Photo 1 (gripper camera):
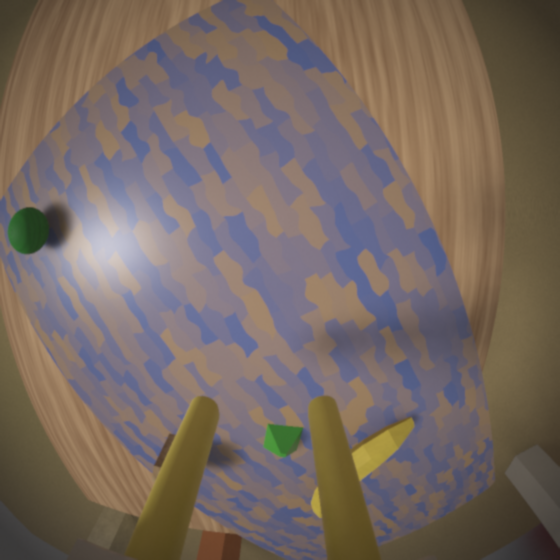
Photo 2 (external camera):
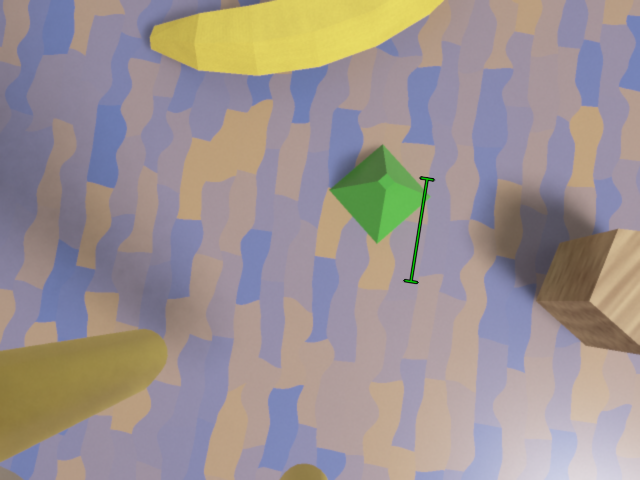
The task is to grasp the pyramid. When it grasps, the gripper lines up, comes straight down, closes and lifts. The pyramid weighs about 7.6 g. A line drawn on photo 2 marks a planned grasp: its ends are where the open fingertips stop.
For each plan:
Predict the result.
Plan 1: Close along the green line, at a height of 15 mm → A finger catches its edge, and pushes it aside.
